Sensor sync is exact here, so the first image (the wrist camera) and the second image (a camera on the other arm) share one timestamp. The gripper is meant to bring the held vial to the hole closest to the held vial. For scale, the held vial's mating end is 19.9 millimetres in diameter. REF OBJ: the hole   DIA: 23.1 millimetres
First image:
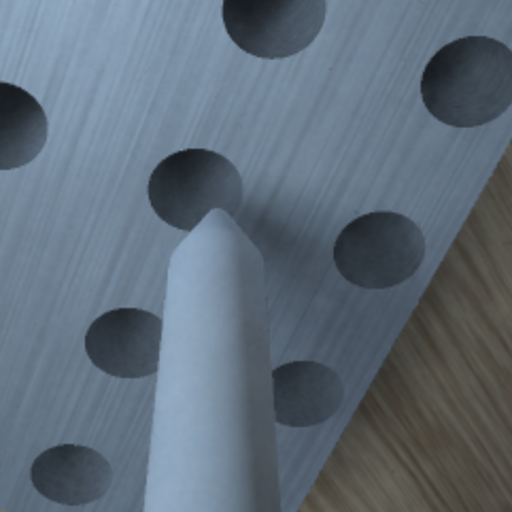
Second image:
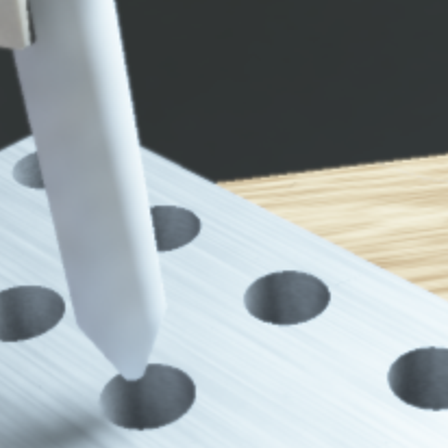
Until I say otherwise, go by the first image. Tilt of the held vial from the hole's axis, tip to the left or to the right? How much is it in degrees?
right, 2 deg
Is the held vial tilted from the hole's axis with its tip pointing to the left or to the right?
right
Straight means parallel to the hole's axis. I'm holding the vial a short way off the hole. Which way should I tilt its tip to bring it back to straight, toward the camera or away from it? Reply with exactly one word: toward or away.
away
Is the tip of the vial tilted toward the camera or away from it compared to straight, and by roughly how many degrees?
Toward the camera, 3°
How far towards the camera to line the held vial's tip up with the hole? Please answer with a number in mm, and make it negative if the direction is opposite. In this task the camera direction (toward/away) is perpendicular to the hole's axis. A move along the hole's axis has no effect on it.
-0.4
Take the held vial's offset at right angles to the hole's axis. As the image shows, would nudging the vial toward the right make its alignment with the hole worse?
Yes
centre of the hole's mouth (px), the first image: [195, 190]
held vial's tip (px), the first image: [217, 217]
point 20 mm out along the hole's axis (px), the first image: [195, 240]
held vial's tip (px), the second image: [133, 373]
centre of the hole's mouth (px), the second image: [147, 395]
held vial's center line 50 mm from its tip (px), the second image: [96, 188]
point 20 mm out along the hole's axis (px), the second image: [137, 333]
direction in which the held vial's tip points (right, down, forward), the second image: [0.03, 0.80, 0.59]
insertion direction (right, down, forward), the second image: [0.00, 0.77, 0.63]
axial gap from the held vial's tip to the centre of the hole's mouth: 12.1 mm
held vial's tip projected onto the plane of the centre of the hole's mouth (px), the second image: [139, 410]
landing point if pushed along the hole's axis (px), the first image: [216, 189]
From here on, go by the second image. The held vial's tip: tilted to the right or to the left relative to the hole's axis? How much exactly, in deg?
right, 1 deg
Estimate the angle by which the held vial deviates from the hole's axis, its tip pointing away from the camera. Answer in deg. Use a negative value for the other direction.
-3
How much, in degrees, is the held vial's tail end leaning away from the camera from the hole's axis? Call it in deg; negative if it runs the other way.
3
